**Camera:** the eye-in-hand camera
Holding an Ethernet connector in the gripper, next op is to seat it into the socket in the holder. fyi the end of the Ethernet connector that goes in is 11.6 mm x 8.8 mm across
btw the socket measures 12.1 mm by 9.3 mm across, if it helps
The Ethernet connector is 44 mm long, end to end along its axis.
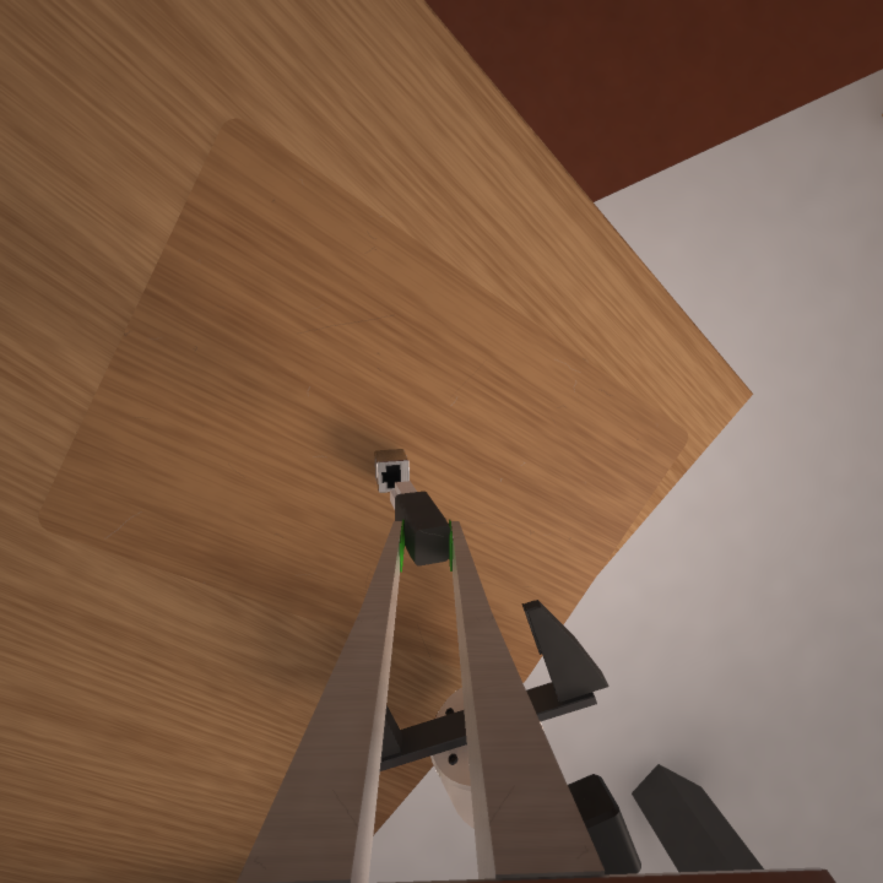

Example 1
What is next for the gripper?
Swing the Ethernet connector's back end 5 deg left and 3 deg to the near side, pivoting on its tip. Shift the Ethernet connector 1.4 mm left and 0.6 mm to the far side. Then guide it straight in.
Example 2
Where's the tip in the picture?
[402, 493]
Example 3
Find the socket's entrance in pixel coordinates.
[393, 476]
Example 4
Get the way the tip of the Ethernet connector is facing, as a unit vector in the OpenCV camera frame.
[-0.32, -0.28, 0.90]
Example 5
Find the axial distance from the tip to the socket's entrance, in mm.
24.2 mm
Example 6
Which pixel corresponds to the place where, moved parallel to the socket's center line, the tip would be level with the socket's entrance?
[396, 474]
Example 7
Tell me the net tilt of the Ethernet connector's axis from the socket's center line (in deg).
6 deg
